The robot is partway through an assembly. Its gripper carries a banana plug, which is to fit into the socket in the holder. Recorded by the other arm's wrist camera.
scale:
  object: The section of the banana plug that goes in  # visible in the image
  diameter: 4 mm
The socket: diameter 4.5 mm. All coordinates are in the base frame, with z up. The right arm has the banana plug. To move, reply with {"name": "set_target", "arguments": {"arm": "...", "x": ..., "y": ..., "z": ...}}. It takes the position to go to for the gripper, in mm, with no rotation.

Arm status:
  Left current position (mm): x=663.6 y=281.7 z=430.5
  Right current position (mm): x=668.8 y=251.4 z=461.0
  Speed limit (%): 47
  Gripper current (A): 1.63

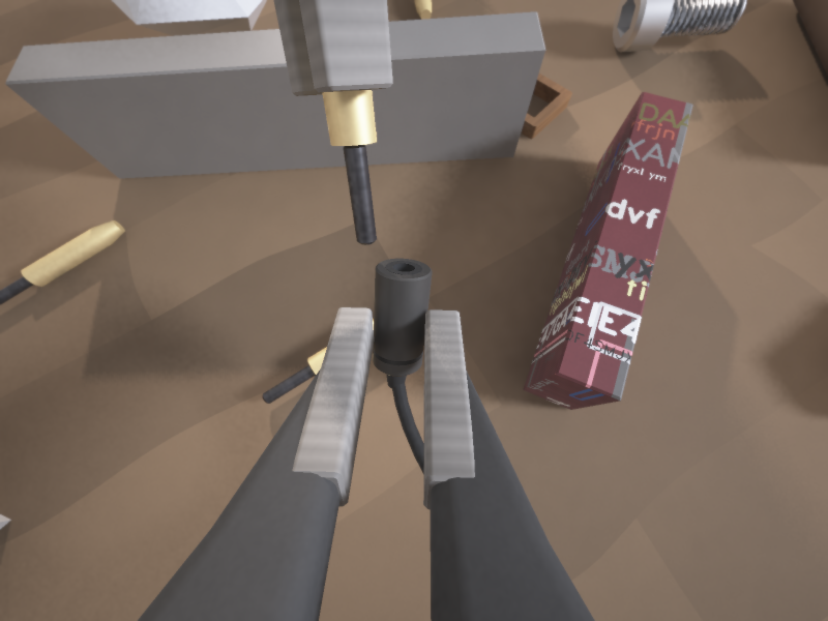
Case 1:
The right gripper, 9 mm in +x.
{"name": "set_target", "arguments": {"arm": "right", "x": 677.8, "y": 251.4, "z": 461.0}}
